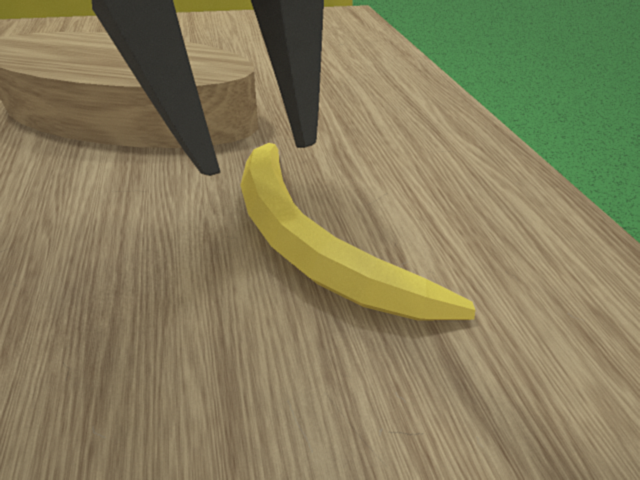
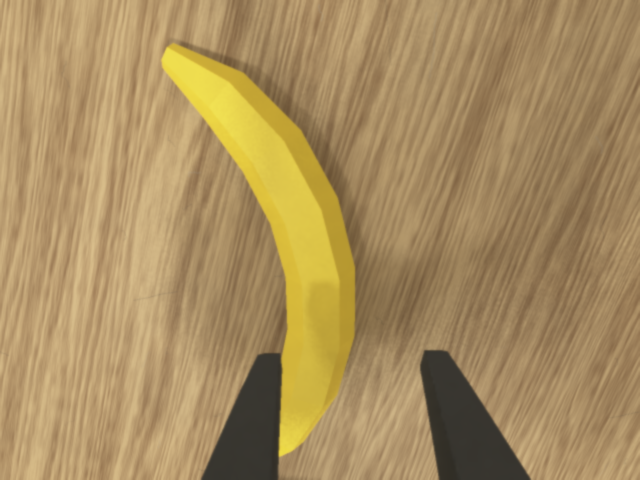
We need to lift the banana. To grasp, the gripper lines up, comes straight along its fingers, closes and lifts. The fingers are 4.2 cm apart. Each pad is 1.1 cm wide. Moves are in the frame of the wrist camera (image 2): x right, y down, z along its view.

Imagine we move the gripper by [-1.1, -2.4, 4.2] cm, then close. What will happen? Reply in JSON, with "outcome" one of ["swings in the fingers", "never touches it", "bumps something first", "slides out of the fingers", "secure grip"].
{"outcome": "secure grip"}

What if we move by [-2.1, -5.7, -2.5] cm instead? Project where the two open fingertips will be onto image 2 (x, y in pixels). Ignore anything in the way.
[183, 151] and [358, 149]

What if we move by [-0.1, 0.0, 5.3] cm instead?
[290, 326] and [390, 324]

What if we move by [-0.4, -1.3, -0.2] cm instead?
[265, 319] and [408, 316]

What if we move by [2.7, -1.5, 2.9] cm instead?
[361, 298] and [477, 295]
